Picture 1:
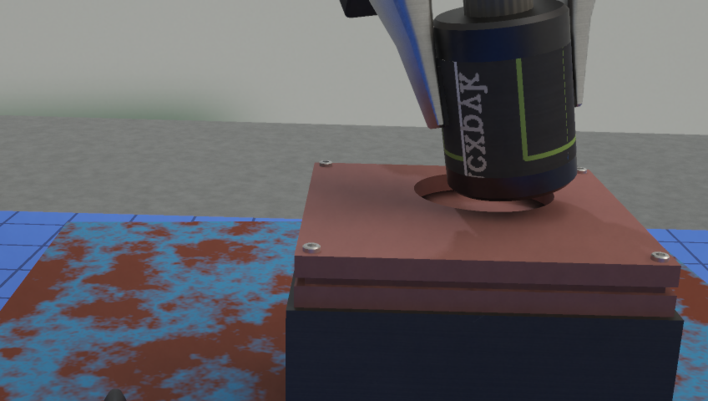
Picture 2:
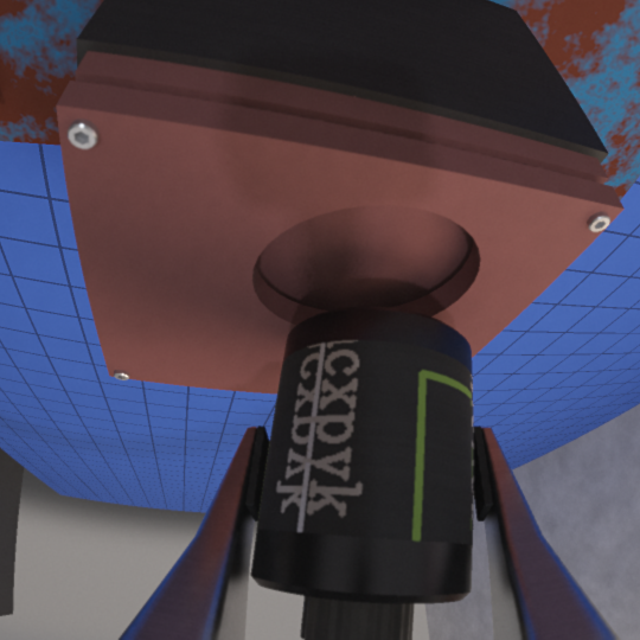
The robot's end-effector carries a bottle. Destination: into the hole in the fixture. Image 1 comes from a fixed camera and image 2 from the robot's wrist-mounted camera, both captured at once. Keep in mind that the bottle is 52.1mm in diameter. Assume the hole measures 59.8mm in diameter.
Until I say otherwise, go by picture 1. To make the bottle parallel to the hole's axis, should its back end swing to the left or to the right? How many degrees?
8° right
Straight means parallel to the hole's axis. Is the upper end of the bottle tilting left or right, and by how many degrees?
Left, 8 degrees
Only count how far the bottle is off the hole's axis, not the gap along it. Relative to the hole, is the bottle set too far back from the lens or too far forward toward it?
Too far forward toward the lens, 16.3 mm.
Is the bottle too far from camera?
No
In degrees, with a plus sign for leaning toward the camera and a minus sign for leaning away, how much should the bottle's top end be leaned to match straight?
-5°
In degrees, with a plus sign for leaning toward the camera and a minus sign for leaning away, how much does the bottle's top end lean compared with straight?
+5°
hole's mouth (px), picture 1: (483, 191)
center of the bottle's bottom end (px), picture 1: (511, 179)
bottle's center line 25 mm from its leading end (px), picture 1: (507, 120)
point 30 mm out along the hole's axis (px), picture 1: (488, 122)
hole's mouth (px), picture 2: (367, 281)
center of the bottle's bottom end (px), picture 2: (378, 348)
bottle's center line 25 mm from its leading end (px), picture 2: (372, 432)
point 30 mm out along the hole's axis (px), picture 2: (380, 389)
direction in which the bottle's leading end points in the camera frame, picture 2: [0.07, -0.76, 0.64]
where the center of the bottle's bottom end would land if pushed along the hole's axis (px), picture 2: (375, 317)
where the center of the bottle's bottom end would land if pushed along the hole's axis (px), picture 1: (509, 203)
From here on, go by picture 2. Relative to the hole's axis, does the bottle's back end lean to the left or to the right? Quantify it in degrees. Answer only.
10° left
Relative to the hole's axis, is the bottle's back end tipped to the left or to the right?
left
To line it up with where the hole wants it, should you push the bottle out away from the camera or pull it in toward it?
Pull in
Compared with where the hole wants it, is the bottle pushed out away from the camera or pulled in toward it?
Pushed out
